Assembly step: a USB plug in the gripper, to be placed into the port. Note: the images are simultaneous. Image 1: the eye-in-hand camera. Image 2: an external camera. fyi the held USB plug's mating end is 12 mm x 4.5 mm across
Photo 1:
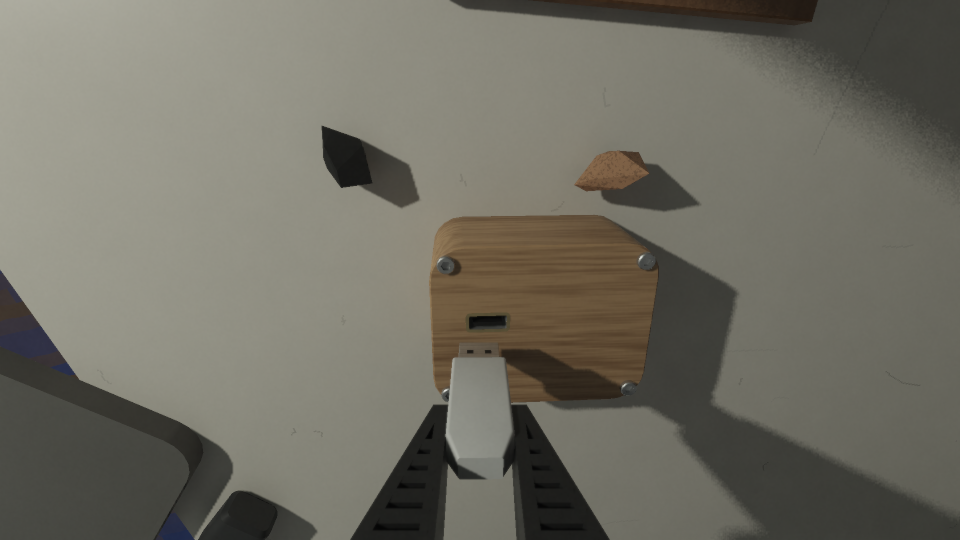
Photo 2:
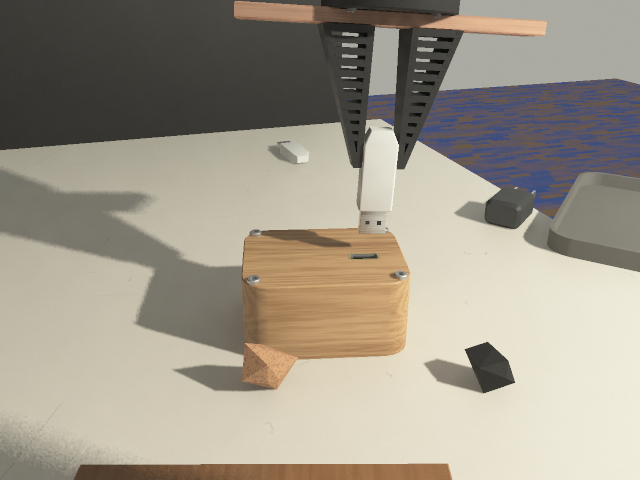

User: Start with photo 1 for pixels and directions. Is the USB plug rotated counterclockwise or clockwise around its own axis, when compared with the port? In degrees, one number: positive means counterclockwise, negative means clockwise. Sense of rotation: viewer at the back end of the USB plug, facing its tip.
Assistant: 0
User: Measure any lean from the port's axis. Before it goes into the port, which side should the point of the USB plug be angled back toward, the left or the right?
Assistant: It should be angled back toward the left.
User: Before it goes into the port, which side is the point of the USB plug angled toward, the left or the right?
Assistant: It's angled toward the right.
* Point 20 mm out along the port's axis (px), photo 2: (365, 216)
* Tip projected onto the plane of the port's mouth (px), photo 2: (370, 253)
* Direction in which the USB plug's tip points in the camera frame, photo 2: [-0.06, 0.90, 0.42]
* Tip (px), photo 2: (371, 232)
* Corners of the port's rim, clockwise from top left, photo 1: (469, 316), (506, 315), (506, 328), (469, 329)
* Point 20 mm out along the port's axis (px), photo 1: (493, 355)
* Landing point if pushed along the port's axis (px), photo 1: (477, 331)
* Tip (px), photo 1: (478, 348)
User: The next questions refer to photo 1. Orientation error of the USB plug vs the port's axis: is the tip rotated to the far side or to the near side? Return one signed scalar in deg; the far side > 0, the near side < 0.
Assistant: +1
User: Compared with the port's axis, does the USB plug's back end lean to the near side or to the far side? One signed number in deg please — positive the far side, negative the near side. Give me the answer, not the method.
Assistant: -1
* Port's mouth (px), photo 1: (487, 322)
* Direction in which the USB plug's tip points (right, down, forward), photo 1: [-0.01, -0.35, 0.94]
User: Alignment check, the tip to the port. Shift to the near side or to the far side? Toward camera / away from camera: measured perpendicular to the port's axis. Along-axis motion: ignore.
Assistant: Near side
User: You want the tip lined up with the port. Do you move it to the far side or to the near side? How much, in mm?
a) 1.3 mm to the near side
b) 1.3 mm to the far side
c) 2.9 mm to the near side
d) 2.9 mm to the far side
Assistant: c
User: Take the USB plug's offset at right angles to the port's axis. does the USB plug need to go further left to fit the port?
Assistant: no
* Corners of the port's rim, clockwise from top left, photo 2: (349, 254), (376, 253), (378, 258), (351, 259)
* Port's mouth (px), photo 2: (363, 256)
